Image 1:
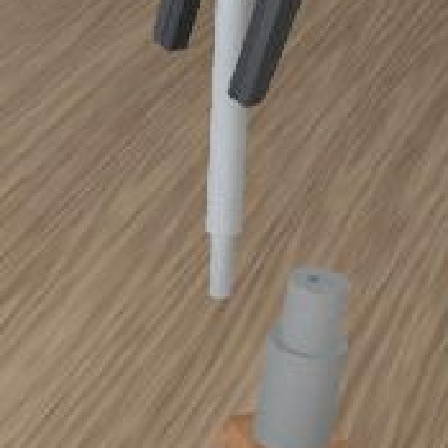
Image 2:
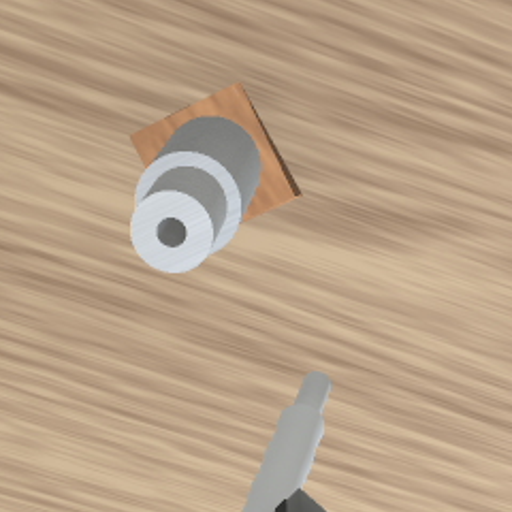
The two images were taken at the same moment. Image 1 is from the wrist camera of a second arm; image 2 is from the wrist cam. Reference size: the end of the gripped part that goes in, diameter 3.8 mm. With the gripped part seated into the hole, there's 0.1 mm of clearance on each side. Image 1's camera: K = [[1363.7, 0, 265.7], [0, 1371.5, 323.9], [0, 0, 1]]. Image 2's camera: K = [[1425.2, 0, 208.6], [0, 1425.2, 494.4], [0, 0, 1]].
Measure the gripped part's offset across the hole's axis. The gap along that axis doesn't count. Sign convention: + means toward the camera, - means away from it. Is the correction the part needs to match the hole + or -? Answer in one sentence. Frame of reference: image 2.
The correction is +.
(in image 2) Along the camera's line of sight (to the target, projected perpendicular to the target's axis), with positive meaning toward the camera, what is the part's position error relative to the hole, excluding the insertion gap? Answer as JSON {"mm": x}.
{"mm": -10.4}
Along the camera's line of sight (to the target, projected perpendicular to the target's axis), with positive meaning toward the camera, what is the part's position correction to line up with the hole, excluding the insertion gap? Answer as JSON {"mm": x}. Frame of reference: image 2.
{"mm": 10.4}
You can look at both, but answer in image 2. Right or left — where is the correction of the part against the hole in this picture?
Left
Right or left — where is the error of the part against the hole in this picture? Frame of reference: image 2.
Right
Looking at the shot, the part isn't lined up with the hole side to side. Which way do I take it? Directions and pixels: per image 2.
Left
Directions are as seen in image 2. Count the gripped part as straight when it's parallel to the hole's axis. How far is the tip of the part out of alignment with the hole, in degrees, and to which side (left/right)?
2.8 degrees, right
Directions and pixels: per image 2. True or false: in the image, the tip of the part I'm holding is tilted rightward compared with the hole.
True
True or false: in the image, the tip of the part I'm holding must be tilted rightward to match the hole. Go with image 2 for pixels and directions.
False
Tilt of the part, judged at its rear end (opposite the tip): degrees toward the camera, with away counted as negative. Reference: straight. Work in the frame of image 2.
-6.0°
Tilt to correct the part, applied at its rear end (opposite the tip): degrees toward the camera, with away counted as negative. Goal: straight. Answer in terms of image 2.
6.0°
